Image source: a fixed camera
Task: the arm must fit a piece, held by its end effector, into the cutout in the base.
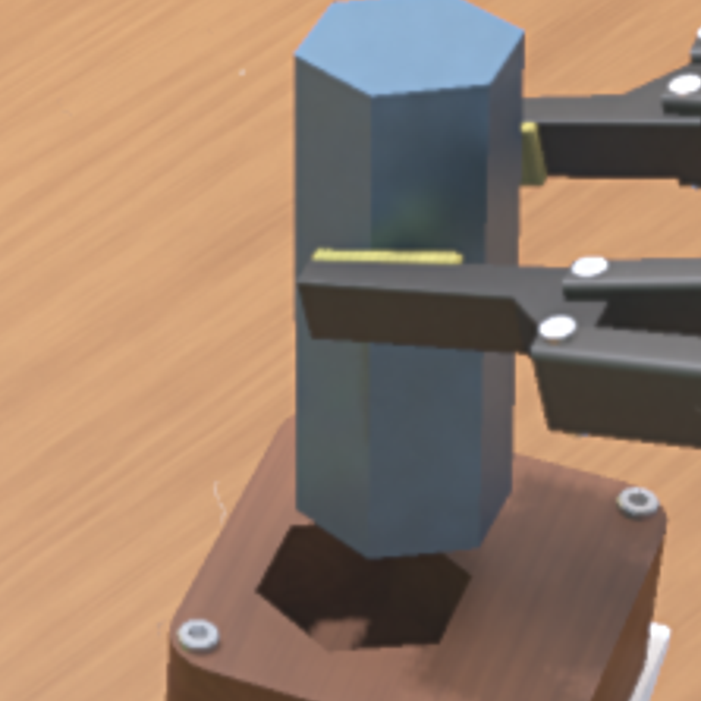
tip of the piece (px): (403, 500)
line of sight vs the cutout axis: 47°
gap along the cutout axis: 12.1 mm
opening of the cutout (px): (363, 583)
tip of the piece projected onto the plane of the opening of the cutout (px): (398, 556)

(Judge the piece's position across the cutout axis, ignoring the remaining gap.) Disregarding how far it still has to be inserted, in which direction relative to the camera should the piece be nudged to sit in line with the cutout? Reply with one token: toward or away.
toward
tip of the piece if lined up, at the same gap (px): (368, 527)

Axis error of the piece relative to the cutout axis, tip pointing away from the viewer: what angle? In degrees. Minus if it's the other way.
-6

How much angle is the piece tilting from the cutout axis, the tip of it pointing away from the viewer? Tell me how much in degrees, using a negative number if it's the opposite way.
-6
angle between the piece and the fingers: 79°
